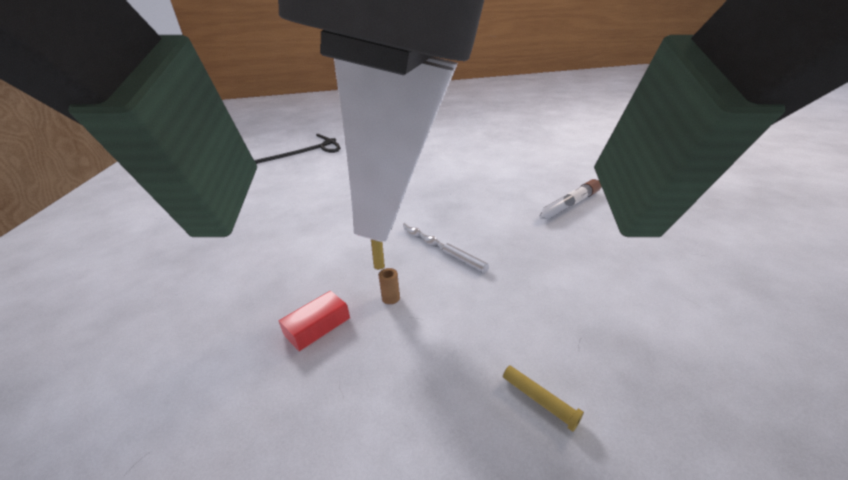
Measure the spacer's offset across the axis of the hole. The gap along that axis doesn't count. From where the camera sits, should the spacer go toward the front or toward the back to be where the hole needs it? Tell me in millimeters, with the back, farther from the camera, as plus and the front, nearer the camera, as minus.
-4.3 mm
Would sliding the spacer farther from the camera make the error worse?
Yes
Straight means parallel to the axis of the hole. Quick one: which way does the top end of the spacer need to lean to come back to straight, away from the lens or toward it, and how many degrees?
Toward the lens, 5°
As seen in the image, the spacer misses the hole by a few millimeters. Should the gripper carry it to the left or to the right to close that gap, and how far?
To the right, 4.1 mm
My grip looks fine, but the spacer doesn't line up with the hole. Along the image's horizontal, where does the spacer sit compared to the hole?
To the left of it.
